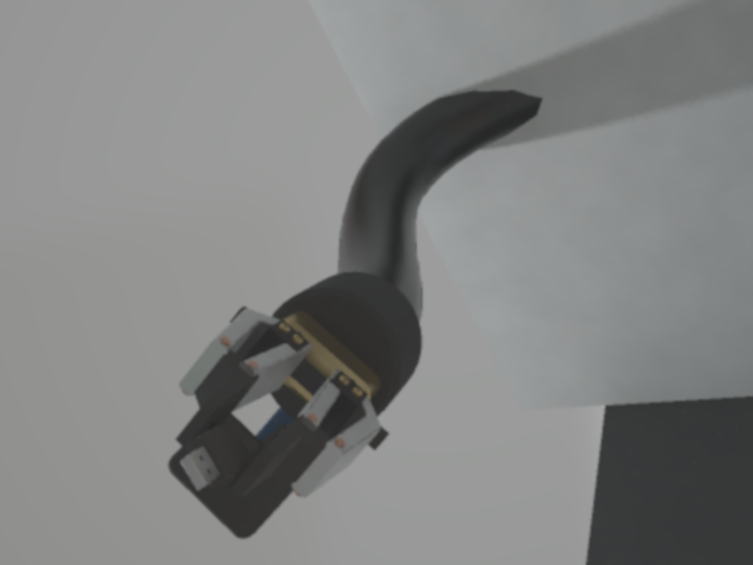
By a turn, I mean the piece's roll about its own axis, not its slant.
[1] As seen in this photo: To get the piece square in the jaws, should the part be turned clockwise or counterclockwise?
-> Counterclockwise
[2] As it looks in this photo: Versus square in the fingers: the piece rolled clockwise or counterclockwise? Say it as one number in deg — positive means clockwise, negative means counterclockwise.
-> 18
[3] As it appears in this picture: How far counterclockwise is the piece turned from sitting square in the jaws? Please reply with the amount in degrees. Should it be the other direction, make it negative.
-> -18
